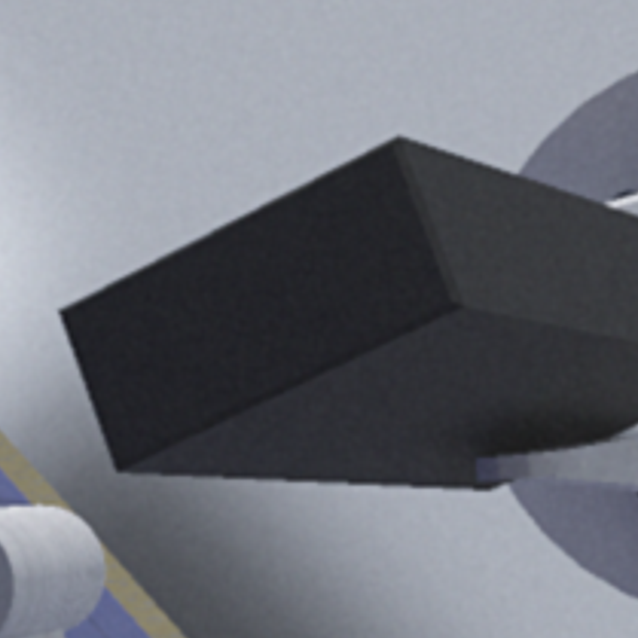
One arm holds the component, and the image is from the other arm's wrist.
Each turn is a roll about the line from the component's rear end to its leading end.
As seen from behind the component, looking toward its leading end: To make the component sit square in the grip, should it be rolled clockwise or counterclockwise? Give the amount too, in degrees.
counterclockwise, 18°
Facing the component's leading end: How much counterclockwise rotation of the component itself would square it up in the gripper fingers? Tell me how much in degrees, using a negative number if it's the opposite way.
-18
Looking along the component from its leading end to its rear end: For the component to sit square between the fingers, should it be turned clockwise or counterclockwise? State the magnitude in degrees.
clockwise, 18°
